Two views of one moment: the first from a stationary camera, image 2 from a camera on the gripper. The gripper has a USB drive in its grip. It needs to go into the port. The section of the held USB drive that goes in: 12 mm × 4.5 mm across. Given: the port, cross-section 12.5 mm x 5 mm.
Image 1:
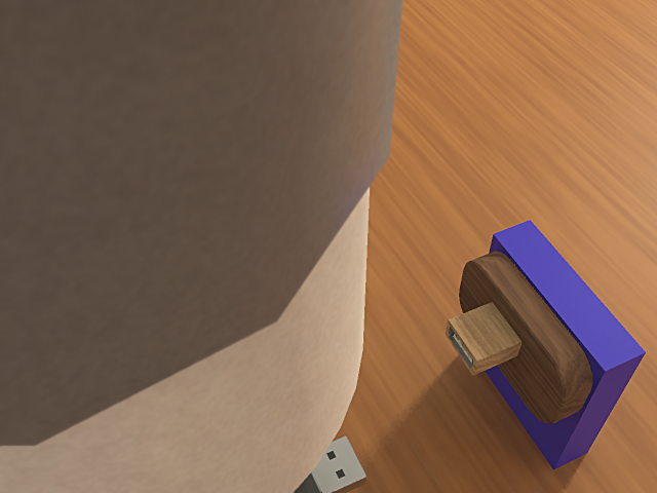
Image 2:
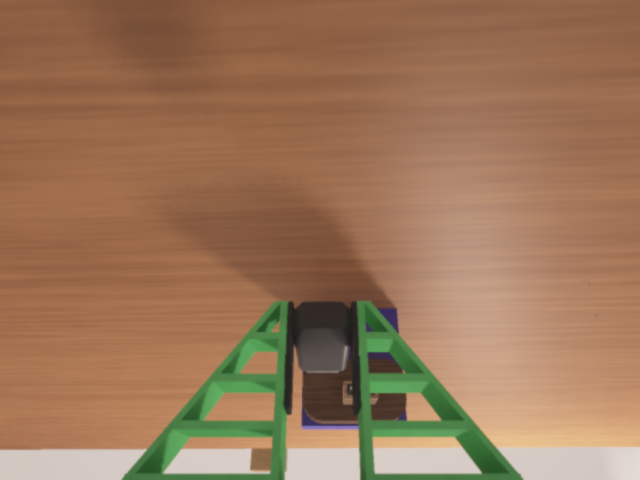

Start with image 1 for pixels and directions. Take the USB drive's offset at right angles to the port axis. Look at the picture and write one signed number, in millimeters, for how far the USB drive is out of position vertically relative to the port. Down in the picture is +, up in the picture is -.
+15.5 mm
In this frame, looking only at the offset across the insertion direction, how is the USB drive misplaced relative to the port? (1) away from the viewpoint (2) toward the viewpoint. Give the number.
2
